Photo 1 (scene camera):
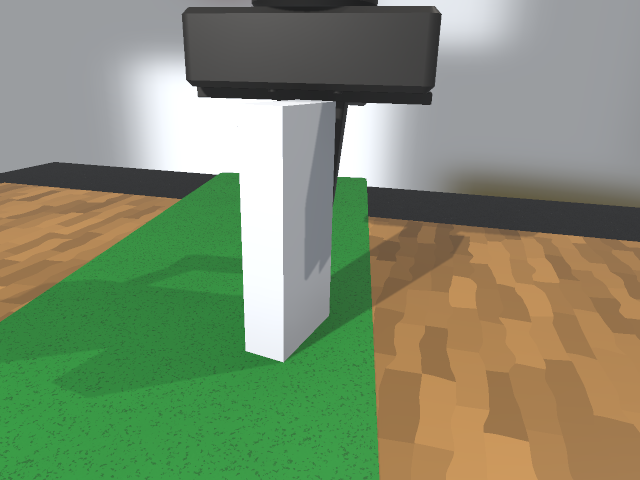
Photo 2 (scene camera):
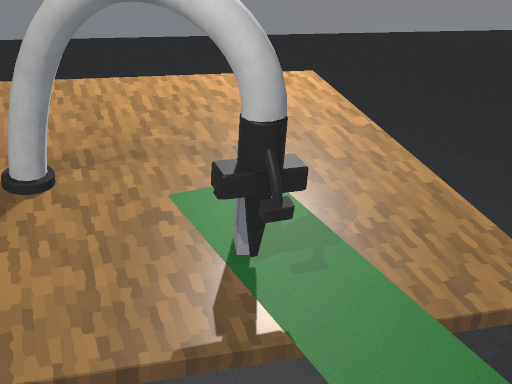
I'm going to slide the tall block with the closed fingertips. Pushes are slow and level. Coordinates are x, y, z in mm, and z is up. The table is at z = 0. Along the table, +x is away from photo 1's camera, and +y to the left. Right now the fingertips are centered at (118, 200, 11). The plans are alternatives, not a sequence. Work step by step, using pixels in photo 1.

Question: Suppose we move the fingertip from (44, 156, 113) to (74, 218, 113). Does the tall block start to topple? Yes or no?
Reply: Center of mass: (290, 226)
Path: (417, 127) to (273, 117)
The push is 113 mm up, and the edge of the base is 11 mm past the center of mass.
Tipping takes table friction over about 0.1, and most tables have more.
Answer: Yes

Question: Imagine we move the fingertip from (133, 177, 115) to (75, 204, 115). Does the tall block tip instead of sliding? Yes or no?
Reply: Center of mass: (290, 226)
Path: (352, 106) to (303, 112)
The push is 115 mm up, and the edge of the base is 27 mm past the center of mass.
Tipping takes table friction over about 0.2, and most tables have more.
Answer: Yes
